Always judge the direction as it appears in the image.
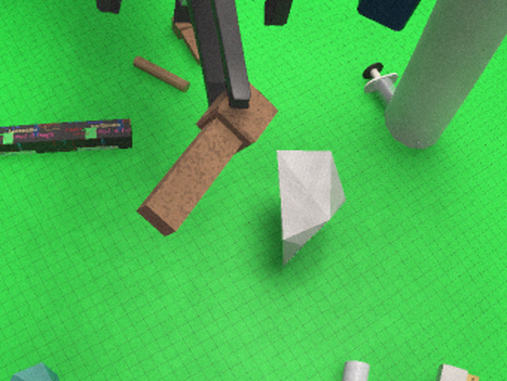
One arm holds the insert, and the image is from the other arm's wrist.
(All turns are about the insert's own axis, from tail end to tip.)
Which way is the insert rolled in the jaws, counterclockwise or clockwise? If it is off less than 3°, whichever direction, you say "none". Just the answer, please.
Clockwise
